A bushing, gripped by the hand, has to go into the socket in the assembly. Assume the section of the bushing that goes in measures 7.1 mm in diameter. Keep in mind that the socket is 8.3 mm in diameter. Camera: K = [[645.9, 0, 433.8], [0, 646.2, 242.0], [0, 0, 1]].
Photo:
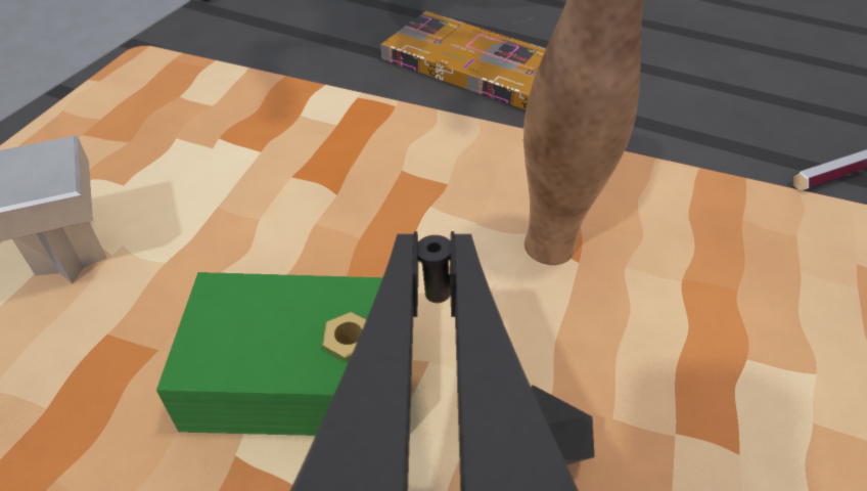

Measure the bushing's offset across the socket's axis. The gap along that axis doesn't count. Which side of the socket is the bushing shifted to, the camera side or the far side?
The camera side, 2.7 mm.
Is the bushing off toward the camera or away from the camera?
toward the camera
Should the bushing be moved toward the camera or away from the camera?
away from the camera
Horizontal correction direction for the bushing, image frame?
left
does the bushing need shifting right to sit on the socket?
no
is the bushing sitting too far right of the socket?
yes
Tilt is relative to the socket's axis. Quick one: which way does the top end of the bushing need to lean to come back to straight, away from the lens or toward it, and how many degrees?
Toward the lens, 2°
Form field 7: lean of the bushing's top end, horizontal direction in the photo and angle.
Left, 5°
